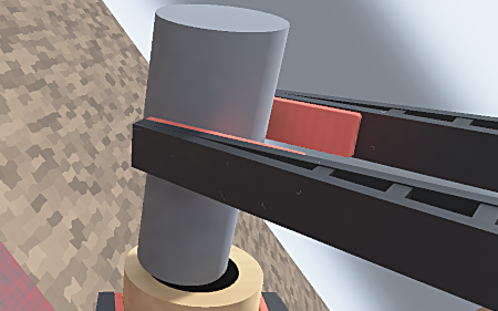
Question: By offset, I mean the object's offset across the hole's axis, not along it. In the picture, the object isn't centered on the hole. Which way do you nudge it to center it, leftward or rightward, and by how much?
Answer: Rightward, 2.1 mm
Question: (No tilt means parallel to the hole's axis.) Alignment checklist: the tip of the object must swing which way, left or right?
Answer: right
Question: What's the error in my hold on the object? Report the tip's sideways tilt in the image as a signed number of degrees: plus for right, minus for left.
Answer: -3°
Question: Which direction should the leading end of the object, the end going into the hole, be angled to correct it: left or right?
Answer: right
